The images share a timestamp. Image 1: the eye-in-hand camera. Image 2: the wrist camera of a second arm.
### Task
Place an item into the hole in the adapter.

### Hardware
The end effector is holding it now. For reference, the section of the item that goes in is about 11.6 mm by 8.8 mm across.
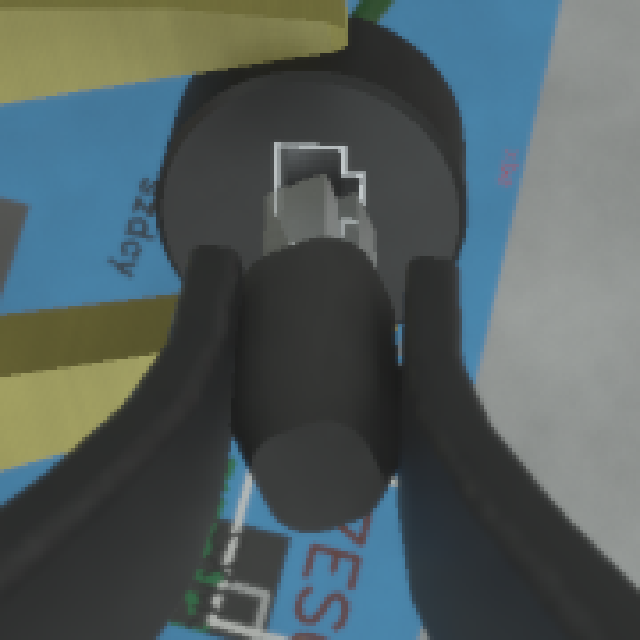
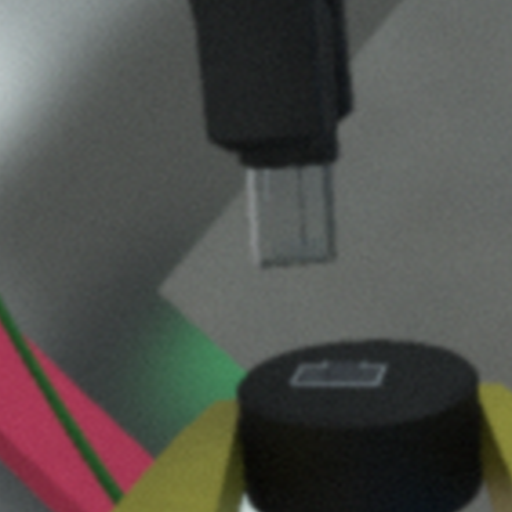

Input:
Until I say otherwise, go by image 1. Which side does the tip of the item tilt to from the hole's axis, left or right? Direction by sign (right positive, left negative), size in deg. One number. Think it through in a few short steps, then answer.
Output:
Tip at (316, 227)
30 mm back along its center line: (317, 392)
If it were straight, that would be at (297, 392)
The difference has a component of 19.6 px right
At about 11.18 px/mm, that's 19.6 / 11.18 = 1.8 mm
Its rear end leans asin(1.8 / 30) = 3° that way, so its tip points left
So: -3
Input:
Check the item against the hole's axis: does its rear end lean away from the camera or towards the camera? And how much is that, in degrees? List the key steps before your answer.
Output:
If it were straight, the item would be seen about 29° from end-on
It's seen about 29° from end-on
Its rear end leans 29 - 29 = 0°
So: 0°
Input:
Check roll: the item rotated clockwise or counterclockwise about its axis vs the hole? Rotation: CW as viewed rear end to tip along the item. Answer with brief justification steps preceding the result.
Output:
Across its tip, its midline runs from (278, 242) to (355, 213)
Matched to the hole, that would run from (274, 226) to (358, 228)
So it's rolled about 24° counterclockwise
So: Counterclockwise
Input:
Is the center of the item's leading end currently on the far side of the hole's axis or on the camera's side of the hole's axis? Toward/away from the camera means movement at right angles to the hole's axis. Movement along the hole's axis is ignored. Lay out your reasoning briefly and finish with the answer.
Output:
Image 1: tip at (316, 227), hole at (309, 195)
Image 2: tip at (294, 261), hole at (338, 375)
Let g be the gap along the axis, d the offset away from image 1's camera, and s the offset to the right in image 1
s ≈ 1.3 mm
In image 1 it looks 3.2 mm out along the axis: 0.48 g + 0.88 d - 0.01 s = 3.2
In image 2 it looks 17.7 mm out along the axis: 0.94 g - 0.1 d + 0.33 s = 17.7
Solving: g = 17.7 mm, d = -6.0 mm
So: Camera's side
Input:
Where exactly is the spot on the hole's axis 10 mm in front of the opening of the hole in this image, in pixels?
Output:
(303, 239)
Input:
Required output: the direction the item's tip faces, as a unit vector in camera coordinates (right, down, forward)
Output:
[0.00, -0.41, 0.91]
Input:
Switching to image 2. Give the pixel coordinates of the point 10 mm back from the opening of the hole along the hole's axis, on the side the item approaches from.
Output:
(334, 313)
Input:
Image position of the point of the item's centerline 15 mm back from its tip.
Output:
(288, 163)
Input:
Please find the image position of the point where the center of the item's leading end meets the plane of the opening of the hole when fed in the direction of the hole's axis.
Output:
(302, 371)
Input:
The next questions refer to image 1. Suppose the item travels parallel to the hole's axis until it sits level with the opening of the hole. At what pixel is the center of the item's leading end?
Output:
(325, 151)
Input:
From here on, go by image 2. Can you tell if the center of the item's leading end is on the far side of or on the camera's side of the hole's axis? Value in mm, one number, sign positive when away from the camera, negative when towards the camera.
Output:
3.0
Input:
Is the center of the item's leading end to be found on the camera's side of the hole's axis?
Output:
No
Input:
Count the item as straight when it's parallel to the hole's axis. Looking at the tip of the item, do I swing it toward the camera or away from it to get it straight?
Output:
Away
